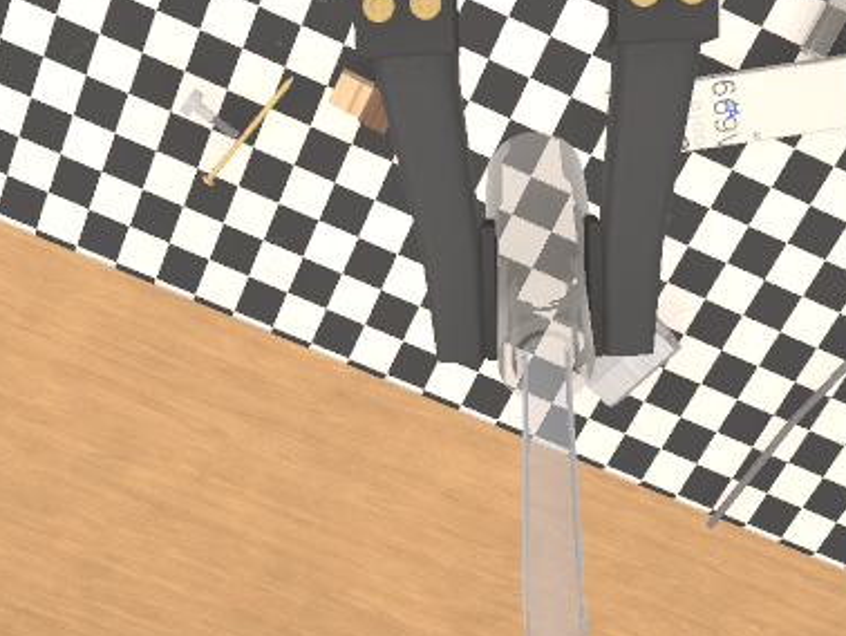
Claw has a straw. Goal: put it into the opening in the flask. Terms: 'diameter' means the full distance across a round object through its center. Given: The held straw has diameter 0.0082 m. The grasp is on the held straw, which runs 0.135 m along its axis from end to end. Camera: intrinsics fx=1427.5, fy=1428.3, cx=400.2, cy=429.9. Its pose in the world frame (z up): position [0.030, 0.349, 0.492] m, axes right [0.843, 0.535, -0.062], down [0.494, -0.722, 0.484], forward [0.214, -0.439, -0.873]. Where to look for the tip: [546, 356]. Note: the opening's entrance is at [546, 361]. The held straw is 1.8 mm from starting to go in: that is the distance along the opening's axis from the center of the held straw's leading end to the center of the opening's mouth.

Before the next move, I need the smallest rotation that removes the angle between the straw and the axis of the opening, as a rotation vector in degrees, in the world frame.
[-4, -2, 0]

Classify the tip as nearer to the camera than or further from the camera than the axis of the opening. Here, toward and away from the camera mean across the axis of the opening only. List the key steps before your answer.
Tip at [546, 356], opening at [546, 361]
Gap along the axis ≈ 1.8 mm
Pushed straight in, it lands at [545, 351]
Its miss has a component of 9.8 px nearer to the camera
Scale that way ≈ 5.25 px/mm
Offset = 9.8 / 5.25 = 1.9 mm
Answer: Nearer

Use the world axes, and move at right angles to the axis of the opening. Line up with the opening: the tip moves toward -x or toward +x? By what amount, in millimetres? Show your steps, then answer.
Move to the right ≈ 0.0 mm, along [0.78, 0.62, 0.00]
Move further from the camera ≈ 1.9 mm, along [0.62, -0.78, 0.00]
x: 0.0 × 0.78 + 1.9 × 0.62 = 1.2 mm
Answer: 1.2 mm +x

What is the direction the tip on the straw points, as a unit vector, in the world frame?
[-0.04, 0.07, -1.00]

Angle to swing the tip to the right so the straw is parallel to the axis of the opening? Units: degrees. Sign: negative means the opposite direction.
-1

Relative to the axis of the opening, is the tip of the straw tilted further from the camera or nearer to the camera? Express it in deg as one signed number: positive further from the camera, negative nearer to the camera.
-5

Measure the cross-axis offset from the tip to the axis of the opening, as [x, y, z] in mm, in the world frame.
[1.1, -1.5, 0.0]
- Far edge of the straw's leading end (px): [547, 376]
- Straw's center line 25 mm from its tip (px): [548, 438]
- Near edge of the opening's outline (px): [544, 329]
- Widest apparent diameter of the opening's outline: 69 px
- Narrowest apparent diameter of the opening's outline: 61 px
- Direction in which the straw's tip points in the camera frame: [0.07, -0.55, 0.83]
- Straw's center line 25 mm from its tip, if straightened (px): [550, 427]
